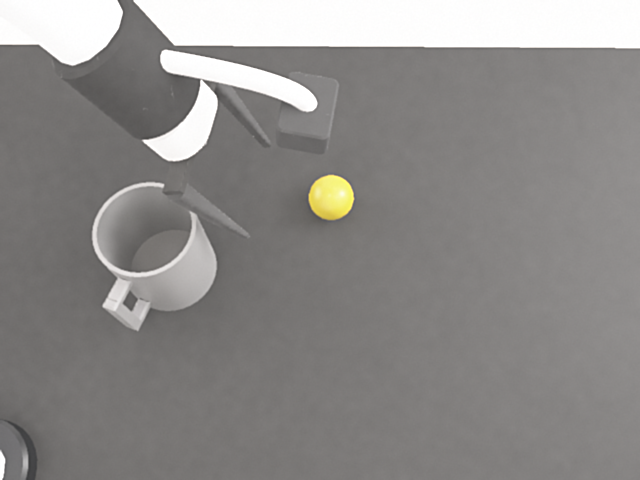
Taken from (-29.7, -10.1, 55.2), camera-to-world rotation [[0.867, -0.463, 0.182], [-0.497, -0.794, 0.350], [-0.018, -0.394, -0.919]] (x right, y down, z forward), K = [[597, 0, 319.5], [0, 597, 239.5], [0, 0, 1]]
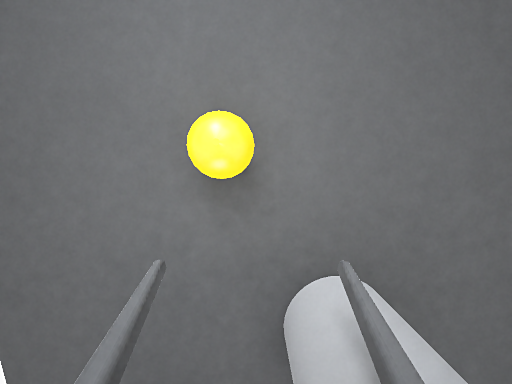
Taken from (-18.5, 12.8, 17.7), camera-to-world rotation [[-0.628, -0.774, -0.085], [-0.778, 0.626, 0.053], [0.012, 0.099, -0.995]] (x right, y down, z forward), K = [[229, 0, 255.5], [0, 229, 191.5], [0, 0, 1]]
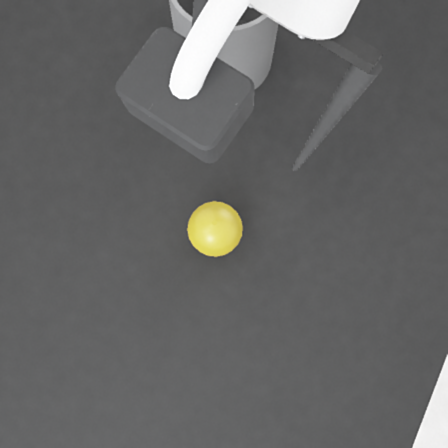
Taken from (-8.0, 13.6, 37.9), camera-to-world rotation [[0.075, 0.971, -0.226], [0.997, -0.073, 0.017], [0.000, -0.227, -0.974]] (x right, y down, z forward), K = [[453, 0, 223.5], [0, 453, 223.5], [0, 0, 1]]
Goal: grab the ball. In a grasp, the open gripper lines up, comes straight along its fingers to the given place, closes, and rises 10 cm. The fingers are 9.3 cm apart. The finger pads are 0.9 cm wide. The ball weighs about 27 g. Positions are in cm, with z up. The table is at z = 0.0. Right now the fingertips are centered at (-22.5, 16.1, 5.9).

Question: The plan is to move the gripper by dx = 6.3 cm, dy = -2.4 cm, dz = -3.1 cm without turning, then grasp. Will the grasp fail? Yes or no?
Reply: No

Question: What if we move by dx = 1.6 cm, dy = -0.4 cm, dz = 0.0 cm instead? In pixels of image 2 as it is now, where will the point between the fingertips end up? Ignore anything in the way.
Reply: (239, 238)

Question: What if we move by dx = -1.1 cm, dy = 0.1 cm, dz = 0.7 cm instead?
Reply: (264, 286)

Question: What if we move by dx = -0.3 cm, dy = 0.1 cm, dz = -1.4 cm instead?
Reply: (254, 259)

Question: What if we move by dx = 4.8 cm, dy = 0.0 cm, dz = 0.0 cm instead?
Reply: (193, 195)

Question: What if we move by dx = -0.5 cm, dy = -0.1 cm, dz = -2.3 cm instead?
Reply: (258, 255)

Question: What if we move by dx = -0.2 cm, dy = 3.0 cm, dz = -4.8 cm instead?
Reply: (223, 264)

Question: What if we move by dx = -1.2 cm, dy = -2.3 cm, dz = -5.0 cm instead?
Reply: (287, 230)

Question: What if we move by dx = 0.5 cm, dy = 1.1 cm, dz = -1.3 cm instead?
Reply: (233, 260)
